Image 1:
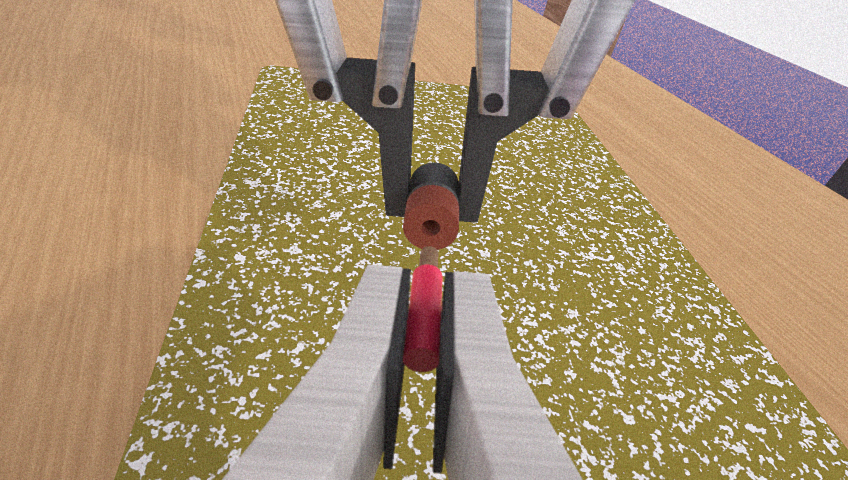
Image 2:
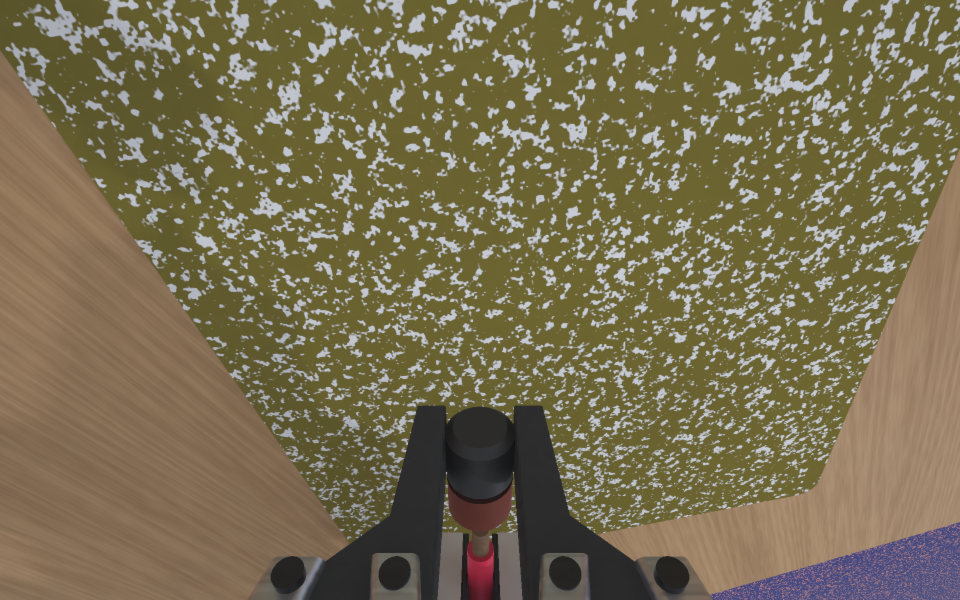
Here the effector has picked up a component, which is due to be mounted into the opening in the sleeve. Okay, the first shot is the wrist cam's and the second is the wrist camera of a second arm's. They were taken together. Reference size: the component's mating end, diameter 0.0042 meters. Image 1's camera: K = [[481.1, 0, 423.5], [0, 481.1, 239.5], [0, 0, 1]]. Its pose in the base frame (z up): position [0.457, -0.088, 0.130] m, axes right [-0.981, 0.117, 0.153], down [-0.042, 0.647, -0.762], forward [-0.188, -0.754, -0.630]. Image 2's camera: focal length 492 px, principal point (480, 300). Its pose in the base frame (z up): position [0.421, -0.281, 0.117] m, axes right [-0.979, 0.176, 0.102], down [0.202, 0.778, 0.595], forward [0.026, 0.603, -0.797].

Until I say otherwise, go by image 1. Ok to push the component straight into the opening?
Yes. It's lined up and straight, so push it straight in.
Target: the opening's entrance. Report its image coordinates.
(430, 228)
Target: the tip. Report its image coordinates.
(429, 253)
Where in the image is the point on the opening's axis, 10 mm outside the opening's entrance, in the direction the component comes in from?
(428, 251)
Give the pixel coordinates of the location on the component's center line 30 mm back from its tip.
(421, 352)
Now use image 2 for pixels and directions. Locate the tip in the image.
(480, 528)
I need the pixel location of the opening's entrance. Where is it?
(480, 501)
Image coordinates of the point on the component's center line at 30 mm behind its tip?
(480, 594)
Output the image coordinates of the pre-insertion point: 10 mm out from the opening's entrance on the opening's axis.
(480, 528)
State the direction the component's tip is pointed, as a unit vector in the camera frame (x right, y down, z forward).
[0.00, -0.84, -0.55]
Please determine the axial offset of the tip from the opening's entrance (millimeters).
10.3 mm
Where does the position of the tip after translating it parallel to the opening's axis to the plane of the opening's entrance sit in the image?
(480, 501)
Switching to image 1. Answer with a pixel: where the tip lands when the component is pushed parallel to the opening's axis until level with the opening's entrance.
(431, 228)
